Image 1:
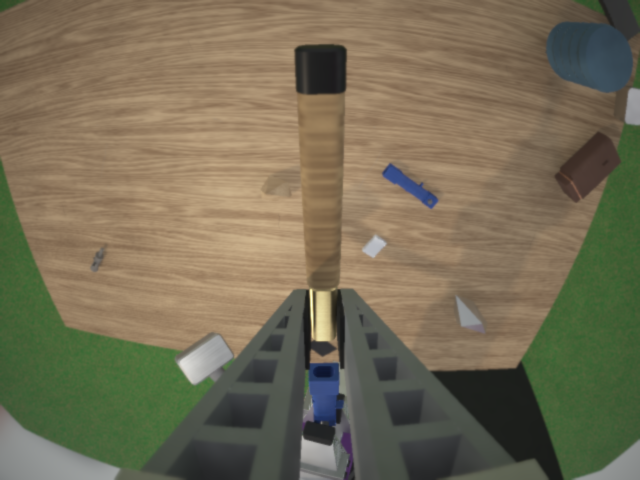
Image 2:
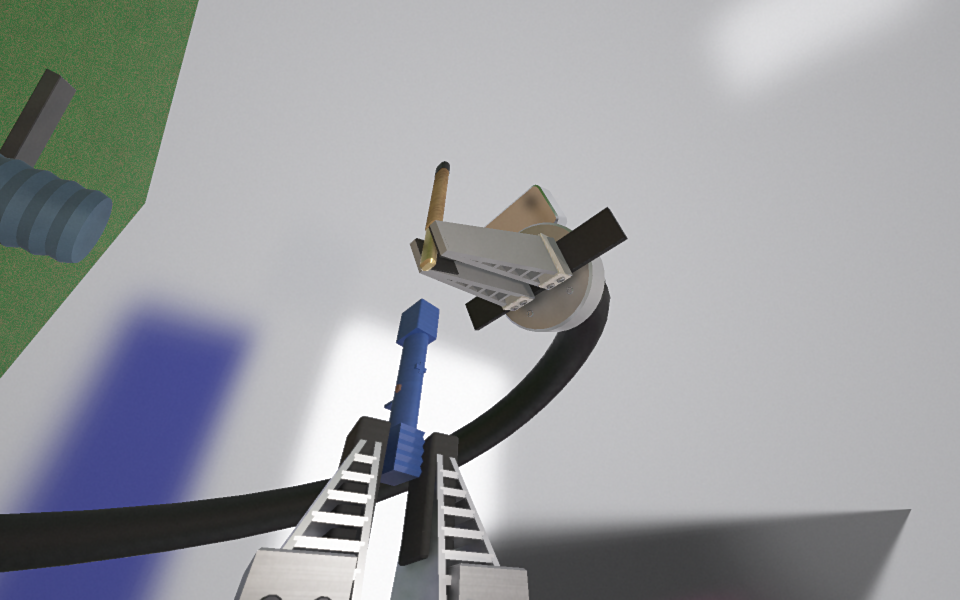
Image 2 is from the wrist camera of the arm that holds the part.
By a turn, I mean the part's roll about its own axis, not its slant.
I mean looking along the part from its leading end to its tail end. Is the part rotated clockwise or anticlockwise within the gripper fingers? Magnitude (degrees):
anticlockwise, 16°
